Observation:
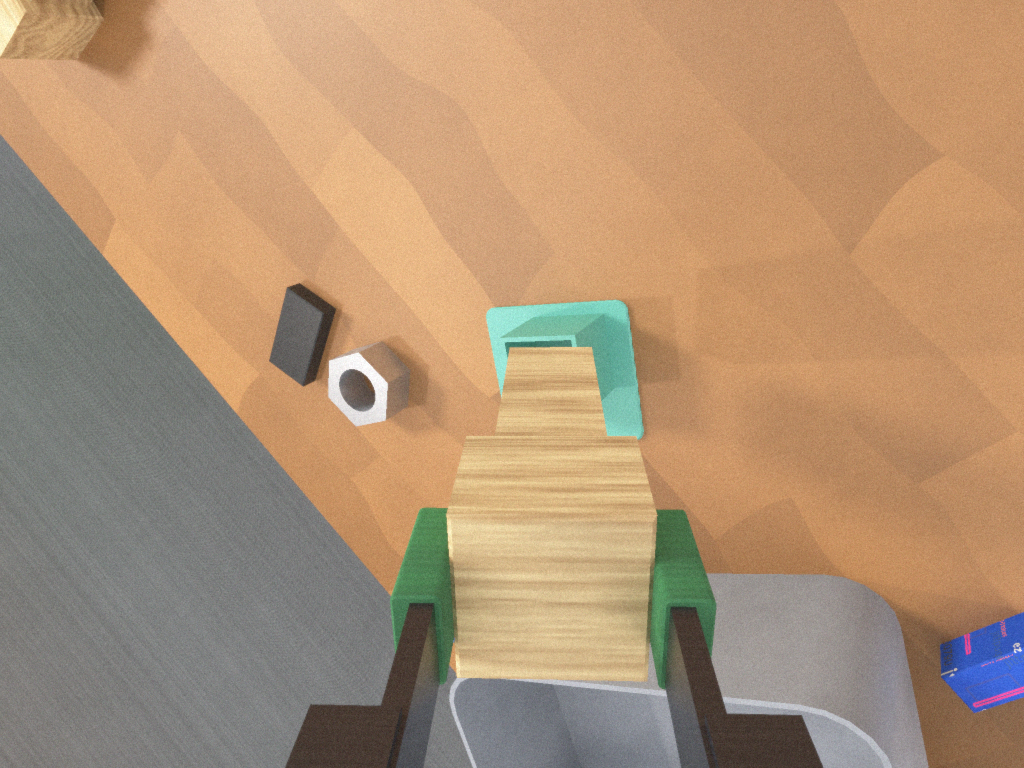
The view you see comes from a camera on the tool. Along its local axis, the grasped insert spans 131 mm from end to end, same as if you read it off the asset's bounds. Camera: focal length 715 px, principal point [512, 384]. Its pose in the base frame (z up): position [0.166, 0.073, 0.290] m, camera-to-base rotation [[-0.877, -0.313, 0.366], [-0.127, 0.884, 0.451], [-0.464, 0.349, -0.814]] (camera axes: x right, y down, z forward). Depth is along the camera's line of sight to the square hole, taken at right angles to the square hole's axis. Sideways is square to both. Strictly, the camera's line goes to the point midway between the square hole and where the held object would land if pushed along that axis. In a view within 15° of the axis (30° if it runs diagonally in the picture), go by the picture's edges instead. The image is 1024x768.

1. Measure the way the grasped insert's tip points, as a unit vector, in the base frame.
[0.41, 0.10, -0.91]
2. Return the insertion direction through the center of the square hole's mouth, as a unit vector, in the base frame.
[0.00, 0.00, -1.00]
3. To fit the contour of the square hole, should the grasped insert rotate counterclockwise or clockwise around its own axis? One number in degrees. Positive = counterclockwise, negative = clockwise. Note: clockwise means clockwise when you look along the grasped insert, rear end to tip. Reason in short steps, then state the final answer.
Across its tip, its midline runs from [510, 385] to [591, 385]
Matched to the square hole, that would run from [511, 391] to [590, 379]
So it's rolled about 10° clockwise
=> +10
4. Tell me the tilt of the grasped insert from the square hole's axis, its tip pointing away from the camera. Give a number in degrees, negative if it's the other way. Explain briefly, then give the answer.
Tip at [550, 385]
50 mm back along its center line: [550, 441]
If it were straight, that would be at [487, 438]
The difference has a component of 38.9 px closer to the camera
At about 2.43 px/mm, that's 38.9 / 2.43 = 16.0 mm
Its rear end leans asin(16.0 / 50) = 19° that way, so its tip points farther from the camera
=> +19
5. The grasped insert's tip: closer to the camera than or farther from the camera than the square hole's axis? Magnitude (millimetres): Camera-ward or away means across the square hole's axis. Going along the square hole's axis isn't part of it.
closer, 14.9 mm
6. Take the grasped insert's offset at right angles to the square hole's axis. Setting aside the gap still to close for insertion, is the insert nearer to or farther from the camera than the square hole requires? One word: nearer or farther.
nearer
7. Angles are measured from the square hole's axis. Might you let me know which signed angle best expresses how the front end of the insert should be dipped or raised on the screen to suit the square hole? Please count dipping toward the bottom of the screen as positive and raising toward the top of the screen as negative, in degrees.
+16°
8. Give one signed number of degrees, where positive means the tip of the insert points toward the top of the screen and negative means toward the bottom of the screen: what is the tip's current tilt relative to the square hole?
16
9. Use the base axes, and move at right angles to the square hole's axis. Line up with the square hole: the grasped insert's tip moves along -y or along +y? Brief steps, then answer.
Move down in the image ≈ -4.8 mm, along [-0.81, 0.59, 0.00]
Move farther from the camera ≈ 14.9 mm, along [0.59, 0.81, 0.00]
y: -4.8 × 0.59 + 14.9 × 0.81 = 9.2 mm
=> +y
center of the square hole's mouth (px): [542, 376]
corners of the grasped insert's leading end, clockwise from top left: [509, 347], [591, 347], [590, 422], [511, 422]
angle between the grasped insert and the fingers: 0 deg
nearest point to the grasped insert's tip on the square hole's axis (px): [518, 395]
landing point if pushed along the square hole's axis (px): [573, 366]
